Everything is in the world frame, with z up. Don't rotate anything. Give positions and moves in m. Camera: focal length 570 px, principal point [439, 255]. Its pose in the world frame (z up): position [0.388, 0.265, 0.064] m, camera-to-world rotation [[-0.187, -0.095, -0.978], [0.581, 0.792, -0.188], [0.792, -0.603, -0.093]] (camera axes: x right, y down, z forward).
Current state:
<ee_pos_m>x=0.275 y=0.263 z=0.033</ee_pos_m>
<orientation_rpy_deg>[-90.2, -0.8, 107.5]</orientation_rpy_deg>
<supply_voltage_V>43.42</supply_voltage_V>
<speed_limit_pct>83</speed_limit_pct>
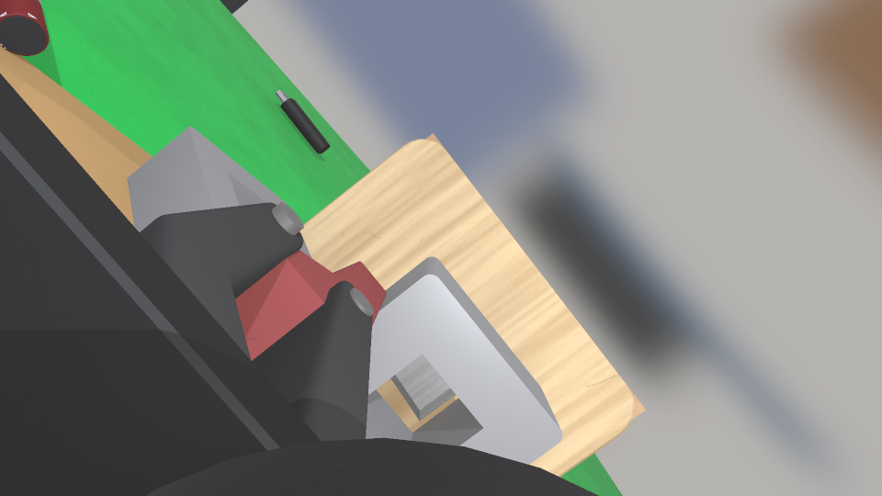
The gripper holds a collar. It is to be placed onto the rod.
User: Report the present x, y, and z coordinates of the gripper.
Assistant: x=0.275 y=0.263 z=0.033

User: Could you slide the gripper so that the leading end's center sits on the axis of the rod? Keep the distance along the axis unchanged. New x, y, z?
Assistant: x=0.275 y=0.263 z=0.033
